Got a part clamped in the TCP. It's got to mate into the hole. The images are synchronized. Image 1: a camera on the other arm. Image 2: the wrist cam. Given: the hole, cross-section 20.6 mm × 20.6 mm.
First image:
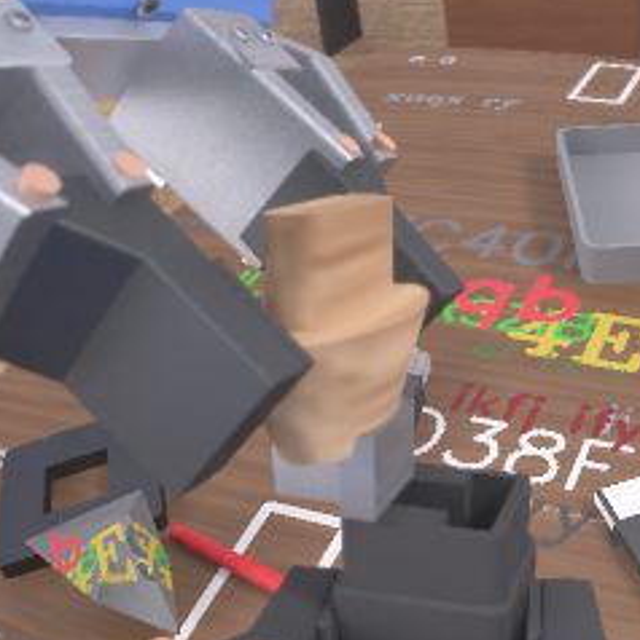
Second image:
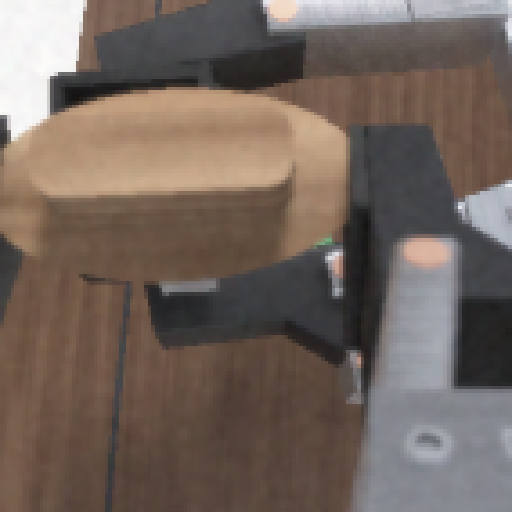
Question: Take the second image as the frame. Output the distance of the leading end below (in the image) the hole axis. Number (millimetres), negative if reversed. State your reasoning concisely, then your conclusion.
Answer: Leading end at [189, 230], hole at [131, 147]
Gap along the axis ≈ 2.3 mm
Pushed straight in, it lands at [190, 233]
Its miss has a component of 86.3 px down in the image
Scale that way ≈ 6.64 px/mm
Offset = 86.3 / 6.64 = 13.0 mm
Answer: +13.0
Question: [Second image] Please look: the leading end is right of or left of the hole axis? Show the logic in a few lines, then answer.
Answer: Leading end at [189, 230], hole at [131, 147]
Gap along the axis ≈ 2.3 mm
Pushed straight in, it lands at [190, 233]
Its miss has a component of 60.5 px right
Scale that way ≈ 6.8 px/mm
Offset = 60.5 / 6.8 = 8.9 mm
Answer: Right
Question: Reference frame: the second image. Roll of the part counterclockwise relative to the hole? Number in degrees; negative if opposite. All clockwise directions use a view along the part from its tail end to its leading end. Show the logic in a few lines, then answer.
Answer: Across its leading end, its midline runs from [129, 233] to [249, 227]
Matched to the hole, that would run from [129, 234] to [249, 226]
So it's rolled about 1° clockwise
Answer: -1
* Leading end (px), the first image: [339, 492]
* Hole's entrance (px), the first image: [440, 495]
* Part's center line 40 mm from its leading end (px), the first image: [332, 226]
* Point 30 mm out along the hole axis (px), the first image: [441, 306]
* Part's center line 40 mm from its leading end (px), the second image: [162, 159]
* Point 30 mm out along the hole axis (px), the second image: [106, 83]
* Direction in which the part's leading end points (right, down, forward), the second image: [0.02, 0.33, 0.95]
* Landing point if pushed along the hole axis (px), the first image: [340, 506]
